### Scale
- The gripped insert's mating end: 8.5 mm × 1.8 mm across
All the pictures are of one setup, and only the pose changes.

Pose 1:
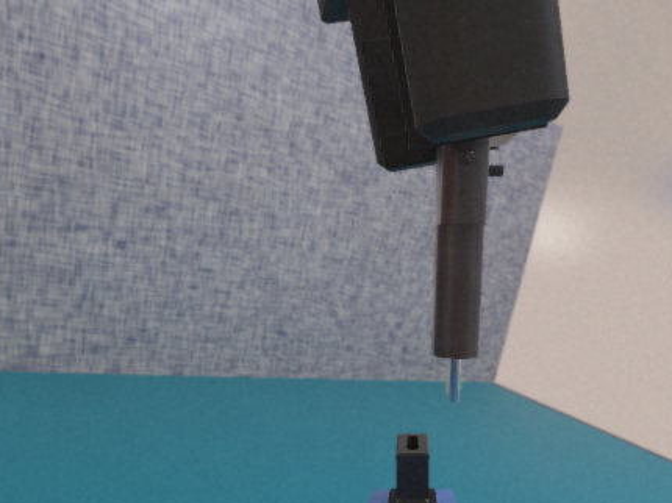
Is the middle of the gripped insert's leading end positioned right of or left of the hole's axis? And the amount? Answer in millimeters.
7.6 mm right

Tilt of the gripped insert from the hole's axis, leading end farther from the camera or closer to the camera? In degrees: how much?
1 degree farther

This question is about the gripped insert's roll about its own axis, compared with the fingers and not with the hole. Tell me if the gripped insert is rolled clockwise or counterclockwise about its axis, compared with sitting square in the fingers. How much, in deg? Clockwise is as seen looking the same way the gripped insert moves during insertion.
11 degrees clockwise
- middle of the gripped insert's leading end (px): [452, 396]
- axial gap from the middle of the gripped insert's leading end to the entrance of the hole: 11.5 mm

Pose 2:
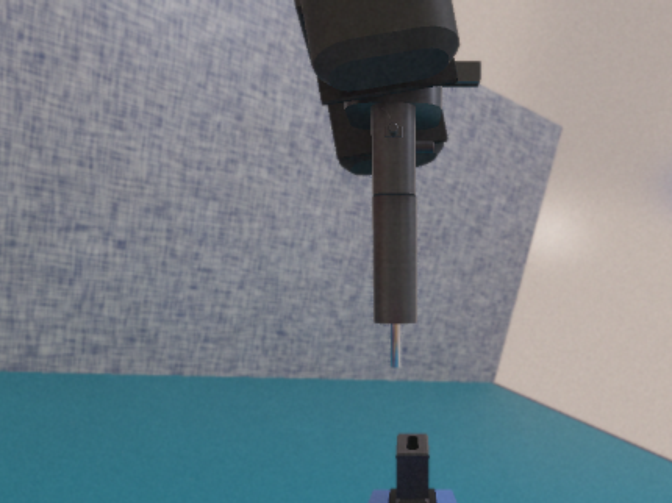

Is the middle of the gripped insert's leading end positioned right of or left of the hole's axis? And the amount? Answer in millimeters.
3.2 mm left

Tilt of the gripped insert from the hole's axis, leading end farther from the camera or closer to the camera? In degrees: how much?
2 degrees closer

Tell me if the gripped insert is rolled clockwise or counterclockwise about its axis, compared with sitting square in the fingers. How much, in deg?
0 degrees
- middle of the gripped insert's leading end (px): [395, 364]
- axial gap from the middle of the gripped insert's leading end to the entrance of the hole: 16.3 mm

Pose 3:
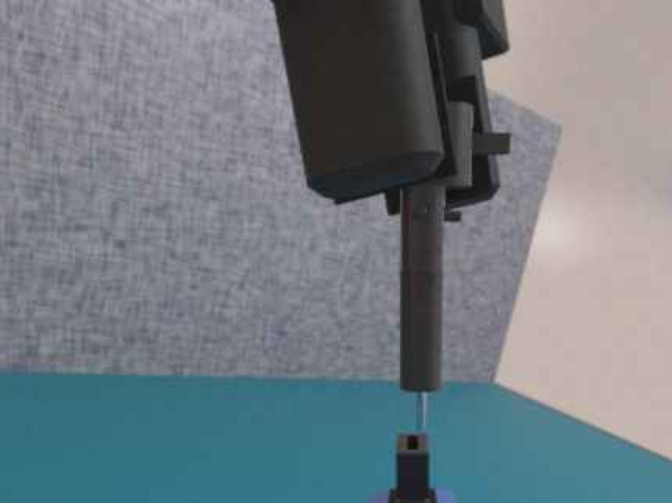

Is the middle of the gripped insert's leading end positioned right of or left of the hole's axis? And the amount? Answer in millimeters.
1.6 mm right

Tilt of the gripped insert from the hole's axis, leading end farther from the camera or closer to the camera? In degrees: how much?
3 degrees farther

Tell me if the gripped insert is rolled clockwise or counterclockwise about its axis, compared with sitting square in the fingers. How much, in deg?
21 degrees counterclockwise
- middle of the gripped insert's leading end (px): [420, 423]
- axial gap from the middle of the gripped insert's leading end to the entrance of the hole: 4.2 mm

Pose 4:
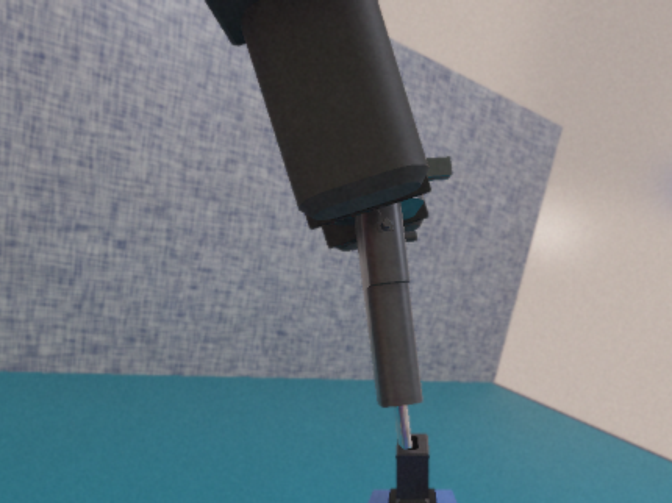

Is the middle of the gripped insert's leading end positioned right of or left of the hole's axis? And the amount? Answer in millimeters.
1.5 mm left

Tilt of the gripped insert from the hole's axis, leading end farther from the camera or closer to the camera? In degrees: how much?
9 degrees closer

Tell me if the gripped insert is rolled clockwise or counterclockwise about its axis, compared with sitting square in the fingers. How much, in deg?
10 degrees counterclockwise
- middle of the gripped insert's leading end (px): [404, 445]
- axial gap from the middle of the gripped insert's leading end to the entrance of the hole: 0.9 mm

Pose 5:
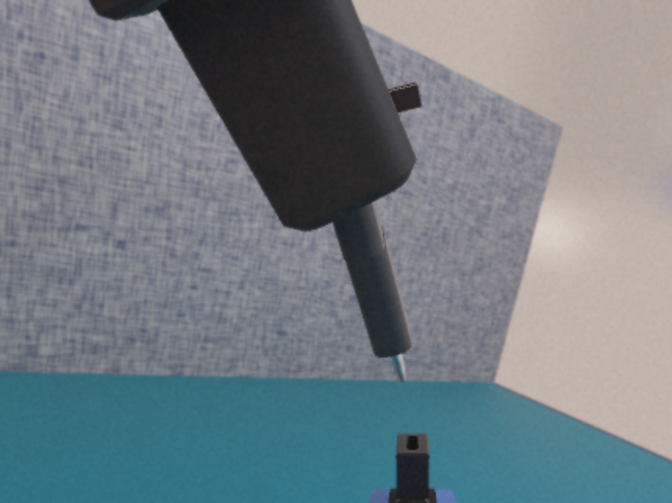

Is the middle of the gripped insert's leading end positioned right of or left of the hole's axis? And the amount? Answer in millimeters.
2.3 mm left

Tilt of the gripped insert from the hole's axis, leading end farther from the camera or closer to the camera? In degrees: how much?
23 degrees farther

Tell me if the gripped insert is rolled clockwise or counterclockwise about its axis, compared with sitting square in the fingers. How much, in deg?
7 degrees clockwise
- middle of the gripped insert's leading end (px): [401, 372]
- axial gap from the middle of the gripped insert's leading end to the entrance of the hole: 12.4 mm

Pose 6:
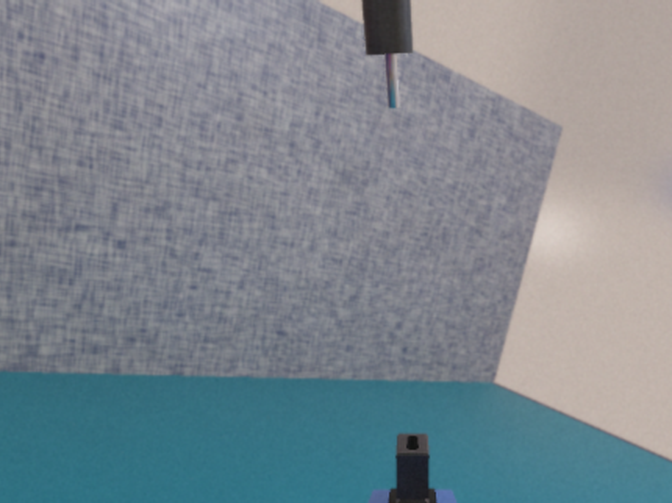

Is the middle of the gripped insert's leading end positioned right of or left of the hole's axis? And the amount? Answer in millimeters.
3.3 mm left

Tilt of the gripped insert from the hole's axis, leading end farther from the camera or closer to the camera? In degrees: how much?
16 degrees farther
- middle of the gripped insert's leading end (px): [394, 106]
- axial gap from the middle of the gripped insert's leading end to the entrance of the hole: 62.6 mm

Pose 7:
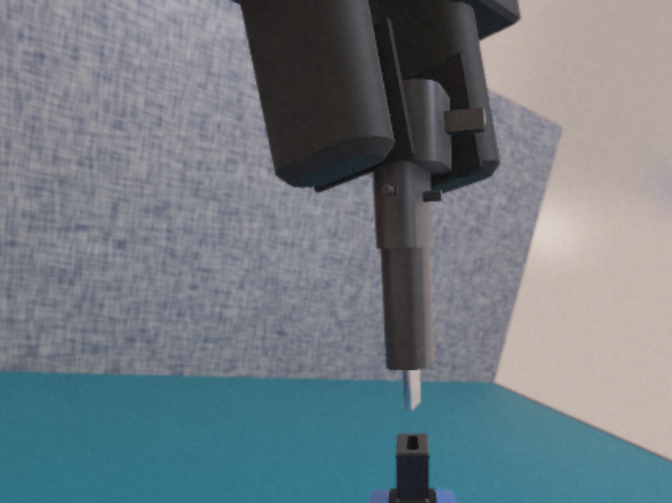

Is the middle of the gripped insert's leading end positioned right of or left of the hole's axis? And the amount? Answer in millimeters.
0.0 mm

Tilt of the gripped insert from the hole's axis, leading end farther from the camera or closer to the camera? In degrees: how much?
1 degree closer

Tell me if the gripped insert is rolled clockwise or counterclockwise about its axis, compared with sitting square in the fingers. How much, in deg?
22 degrees counterclockwise
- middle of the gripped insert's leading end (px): [412, 405]
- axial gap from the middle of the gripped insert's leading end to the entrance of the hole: 7.6 mm
